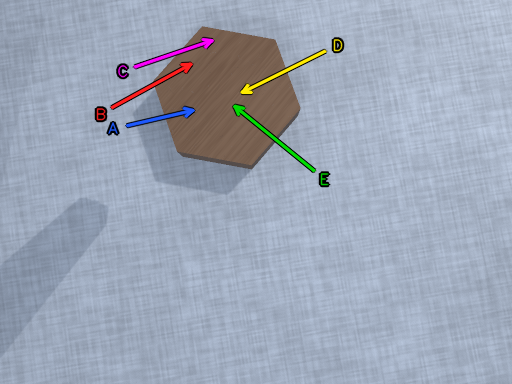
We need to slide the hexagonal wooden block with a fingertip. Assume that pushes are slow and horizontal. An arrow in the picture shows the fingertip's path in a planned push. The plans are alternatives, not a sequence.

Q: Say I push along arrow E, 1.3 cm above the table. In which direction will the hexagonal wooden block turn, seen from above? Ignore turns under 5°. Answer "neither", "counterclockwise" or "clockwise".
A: neither

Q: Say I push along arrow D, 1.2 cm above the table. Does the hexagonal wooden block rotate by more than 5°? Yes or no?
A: No

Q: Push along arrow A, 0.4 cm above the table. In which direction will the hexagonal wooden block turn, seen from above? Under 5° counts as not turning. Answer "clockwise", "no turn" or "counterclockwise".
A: no turn
